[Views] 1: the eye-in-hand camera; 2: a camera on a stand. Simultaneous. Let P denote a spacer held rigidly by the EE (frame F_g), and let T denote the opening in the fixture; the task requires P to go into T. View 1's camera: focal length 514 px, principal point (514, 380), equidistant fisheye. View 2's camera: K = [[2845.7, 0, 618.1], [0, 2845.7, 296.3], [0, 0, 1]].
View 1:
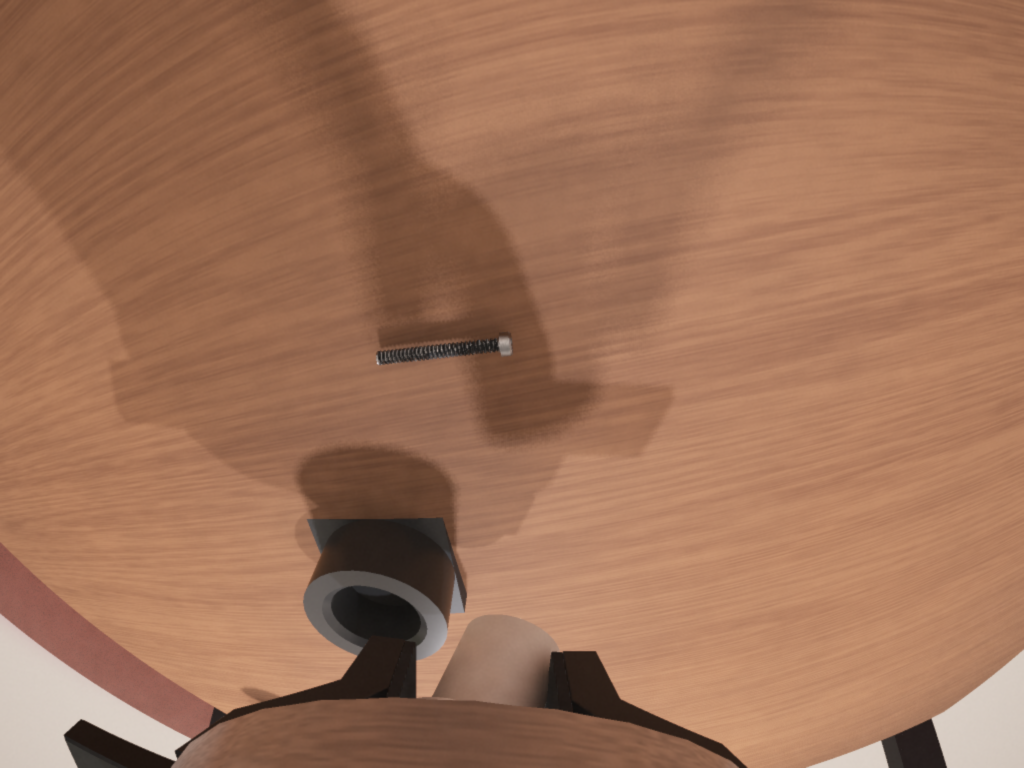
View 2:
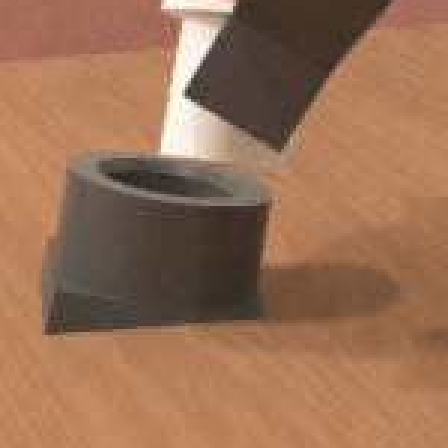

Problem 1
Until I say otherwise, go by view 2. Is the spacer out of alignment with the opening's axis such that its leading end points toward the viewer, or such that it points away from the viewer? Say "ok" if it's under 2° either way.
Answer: toward

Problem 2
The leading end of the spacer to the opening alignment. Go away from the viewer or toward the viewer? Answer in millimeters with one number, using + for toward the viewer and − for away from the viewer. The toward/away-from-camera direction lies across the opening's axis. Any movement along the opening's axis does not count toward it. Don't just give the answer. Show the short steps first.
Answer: View 2: leading end at (223, 167), opening at (170, 178)
View 1: leading end at (511, 646), opening at (373, 621)
Let g be the gap along the axis, d the offset away from view 2's camera, and s the offset to the right in view 2
s ≈ 9.4 mm
In view 2 it looks 3.5 mm out along the axis: 0.98 g + 0.22 d = 3.5
In view 1 it looks 32.2 mm across the axis (right is positive): -0.95 d - 0.31 s = 32.2
Solving: g = 11.9 mm, d = -37.0 mm
Final answer: -37.0

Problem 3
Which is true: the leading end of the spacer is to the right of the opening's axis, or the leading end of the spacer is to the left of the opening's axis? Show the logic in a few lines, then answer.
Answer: Leading end at (223, 167), opening at (170, 178)
Gap along the axis ≈ 12.0 mm
Pushed straight in, it lands at (212, 230)
Its miss has a component of 50.2 px to the right
Scale that way ≈ 5.36 px/mm
Offset = 50.2 / 5.36 = 9.4 mm
Final answer: right

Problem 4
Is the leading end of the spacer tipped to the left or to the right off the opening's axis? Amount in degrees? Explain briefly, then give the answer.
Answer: Leading end at (223, 167)
10 mm back along its center line: (232, 113)
If it were straight, that would be at (231, 113)
The difference has a component of 0.7 px to the right
At about 5.57 px/mm, that's 0.7 / 5.57 = 0.1 mm
Its rear end leans asin(0.1 / 10) = 1° that way, so its leading end points to the left
Final answer: left, 1°
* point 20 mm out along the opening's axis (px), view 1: (357, 682)
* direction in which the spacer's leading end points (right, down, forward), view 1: [0.29, -0.39, 0.88]
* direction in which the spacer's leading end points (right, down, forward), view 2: [-0.16, 0.99, -0.04]
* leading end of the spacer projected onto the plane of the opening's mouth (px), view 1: (512, 608)
